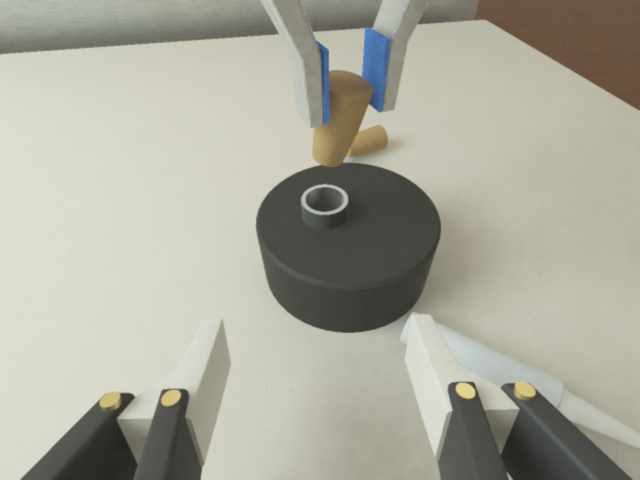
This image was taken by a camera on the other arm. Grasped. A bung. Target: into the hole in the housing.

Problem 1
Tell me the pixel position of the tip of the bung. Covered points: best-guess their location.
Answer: (327, 156)
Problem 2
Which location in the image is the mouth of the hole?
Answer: (324, 198)
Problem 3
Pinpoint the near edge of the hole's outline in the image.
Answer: (324, 211)
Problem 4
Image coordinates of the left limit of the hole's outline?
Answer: (305, 199)
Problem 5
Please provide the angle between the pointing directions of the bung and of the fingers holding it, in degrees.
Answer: 14
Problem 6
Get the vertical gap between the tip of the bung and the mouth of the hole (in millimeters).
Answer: 25
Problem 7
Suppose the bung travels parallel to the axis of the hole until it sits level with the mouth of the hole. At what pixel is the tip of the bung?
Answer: (328, 199)
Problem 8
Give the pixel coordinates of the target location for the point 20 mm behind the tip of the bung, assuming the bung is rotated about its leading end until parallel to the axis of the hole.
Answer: (327, 114)
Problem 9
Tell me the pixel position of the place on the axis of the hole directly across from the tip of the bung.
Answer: (323, 155)
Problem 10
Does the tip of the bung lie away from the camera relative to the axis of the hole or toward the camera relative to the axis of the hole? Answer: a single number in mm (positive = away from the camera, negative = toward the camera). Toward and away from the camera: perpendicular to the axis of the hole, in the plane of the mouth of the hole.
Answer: -1
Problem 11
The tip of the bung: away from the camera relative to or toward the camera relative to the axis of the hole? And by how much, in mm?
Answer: 1 mm toward
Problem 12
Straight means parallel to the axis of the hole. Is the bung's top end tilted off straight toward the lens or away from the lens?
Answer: Toward the lens, 5 degrees.
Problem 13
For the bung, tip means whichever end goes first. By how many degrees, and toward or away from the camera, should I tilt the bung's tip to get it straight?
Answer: 5 degrees, toward the camera.
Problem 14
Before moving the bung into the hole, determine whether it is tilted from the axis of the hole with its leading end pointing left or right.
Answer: Left
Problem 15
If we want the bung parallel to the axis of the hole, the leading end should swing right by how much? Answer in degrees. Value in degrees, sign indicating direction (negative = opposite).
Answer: 13
